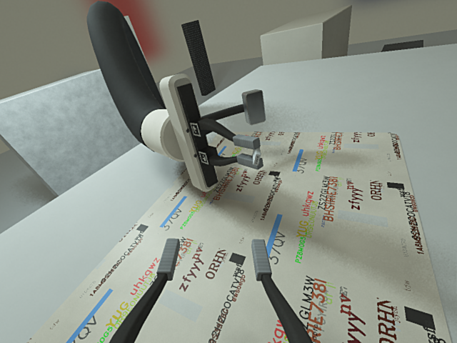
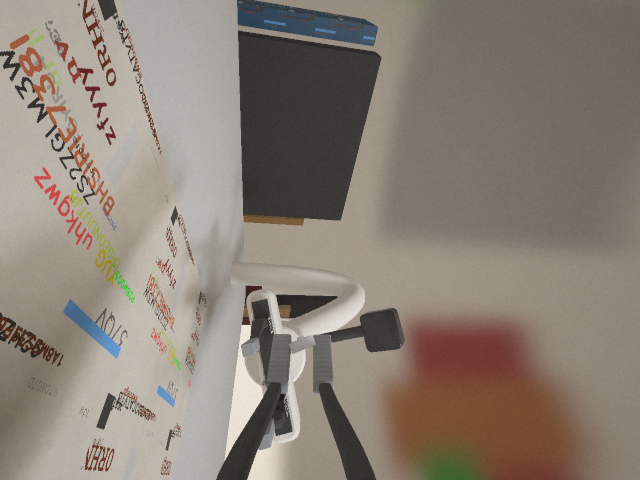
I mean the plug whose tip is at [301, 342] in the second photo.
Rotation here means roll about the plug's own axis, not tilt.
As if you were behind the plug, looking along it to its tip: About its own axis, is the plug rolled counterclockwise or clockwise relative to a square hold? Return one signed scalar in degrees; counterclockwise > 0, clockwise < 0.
21
